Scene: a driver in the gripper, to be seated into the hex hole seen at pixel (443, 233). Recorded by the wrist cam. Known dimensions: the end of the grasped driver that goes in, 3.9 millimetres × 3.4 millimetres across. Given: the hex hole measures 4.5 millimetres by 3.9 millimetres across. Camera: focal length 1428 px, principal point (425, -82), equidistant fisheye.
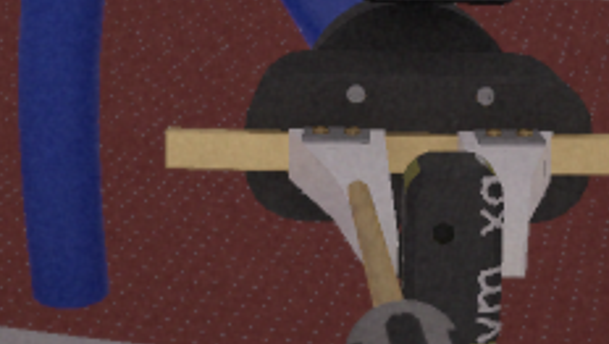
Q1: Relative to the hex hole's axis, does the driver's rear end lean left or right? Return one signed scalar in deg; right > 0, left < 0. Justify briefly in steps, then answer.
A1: Tip at (357, 189)
50 mm back along its center line: (378, 267)
If it were straight, that would be at (361, 267)
The difference has a component of 17.8 px right
At about 7.21 px/mm, that's 17.8 / 7.21 = 2.5 mm
Its rear end leans asin(2.5 / 50) = 3° that way, so its tip points left
Answer: 3
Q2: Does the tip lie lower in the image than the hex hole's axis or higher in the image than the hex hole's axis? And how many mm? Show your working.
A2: Tip at (357, 189), hex hole at (443, 233)
Gap along the axis ≈ 8.2 mm
Pushed straight in, it lands at (357, 180)
Its miss has a component of 54.3 px up in the image
Scale that way ≈ 5.39 px/mm
Offset = 54.3 / 5.39 = 10.1 mm
Answer: higher, 10.1 mm
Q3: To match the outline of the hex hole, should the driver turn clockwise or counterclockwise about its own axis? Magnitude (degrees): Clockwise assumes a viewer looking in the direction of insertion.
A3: Can't tell exactly from this view: probably between 13° clockwise and 17° counterclockwise. A closer look or another angle would help.
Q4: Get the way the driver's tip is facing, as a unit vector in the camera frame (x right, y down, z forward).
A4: [-0.10, -0.03, 0.99]
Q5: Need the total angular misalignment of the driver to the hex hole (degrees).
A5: 3°
